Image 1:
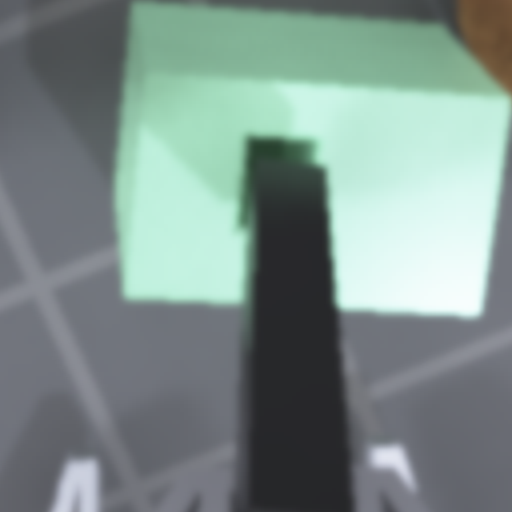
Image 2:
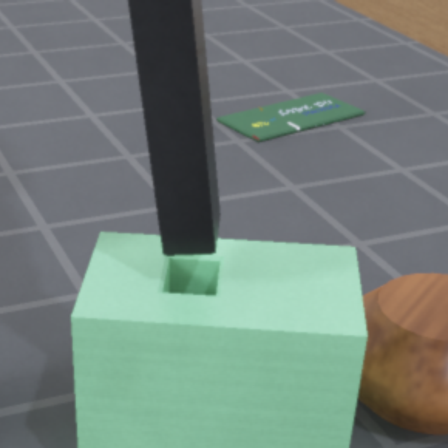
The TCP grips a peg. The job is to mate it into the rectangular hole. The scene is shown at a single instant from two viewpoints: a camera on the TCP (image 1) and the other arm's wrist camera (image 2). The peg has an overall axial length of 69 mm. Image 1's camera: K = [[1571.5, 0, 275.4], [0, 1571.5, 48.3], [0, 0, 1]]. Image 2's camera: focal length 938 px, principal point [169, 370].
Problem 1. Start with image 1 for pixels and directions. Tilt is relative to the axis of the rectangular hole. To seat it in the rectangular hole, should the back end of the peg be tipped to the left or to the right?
right
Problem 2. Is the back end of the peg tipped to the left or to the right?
left
